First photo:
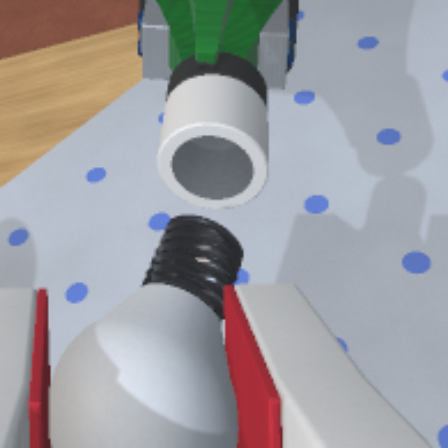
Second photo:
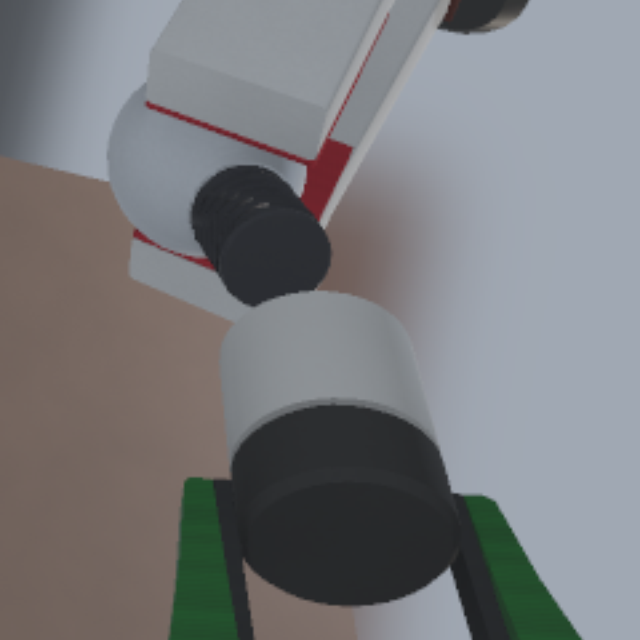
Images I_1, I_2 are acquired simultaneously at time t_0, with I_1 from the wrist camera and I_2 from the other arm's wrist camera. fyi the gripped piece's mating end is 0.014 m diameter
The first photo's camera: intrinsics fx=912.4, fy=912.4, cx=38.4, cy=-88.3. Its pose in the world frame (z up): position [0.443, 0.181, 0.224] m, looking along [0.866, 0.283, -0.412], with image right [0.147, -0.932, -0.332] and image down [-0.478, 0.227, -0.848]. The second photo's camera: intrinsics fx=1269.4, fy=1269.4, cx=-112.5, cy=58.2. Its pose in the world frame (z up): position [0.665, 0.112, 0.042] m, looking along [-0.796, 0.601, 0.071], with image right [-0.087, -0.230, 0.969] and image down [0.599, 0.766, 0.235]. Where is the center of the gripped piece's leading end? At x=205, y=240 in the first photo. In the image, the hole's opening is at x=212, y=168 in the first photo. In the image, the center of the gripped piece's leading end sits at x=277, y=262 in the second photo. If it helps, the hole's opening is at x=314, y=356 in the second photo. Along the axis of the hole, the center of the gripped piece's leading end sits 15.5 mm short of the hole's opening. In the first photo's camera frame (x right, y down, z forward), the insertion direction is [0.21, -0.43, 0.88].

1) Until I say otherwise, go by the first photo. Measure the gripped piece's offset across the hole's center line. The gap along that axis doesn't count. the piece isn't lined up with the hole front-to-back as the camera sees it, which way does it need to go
forward, toward the camera
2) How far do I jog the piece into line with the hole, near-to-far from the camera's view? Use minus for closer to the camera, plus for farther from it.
-2.2 mm
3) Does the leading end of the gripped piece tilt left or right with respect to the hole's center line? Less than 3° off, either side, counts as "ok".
Right
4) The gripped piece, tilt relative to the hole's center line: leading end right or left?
Right
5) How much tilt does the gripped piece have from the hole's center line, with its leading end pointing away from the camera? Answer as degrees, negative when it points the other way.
-12
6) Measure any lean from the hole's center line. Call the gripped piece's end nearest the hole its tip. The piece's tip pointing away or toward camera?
toward
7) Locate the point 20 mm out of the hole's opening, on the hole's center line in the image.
x=206, y=250
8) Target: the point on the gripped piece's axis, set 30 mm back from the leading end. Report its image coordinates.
x=143, y=408
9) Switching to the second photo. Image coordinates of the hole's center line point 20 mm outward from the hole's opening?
x=292, y=235
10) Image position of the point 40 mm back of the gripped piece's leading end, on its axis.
x=187, y=134
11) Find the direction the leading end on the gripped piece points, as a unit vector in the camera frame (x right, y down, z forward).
[0.04, 0.32, -0.95]
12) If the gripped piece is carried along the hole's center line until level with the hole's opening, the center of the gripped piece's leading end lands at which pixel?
x=292, y=358
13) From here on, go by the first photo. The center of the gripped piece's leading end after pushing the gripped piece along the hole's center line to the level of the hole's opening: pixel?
x=209, y=177
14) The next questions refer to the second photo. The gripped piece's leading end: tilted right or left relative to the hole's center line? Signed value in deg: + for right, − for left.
14
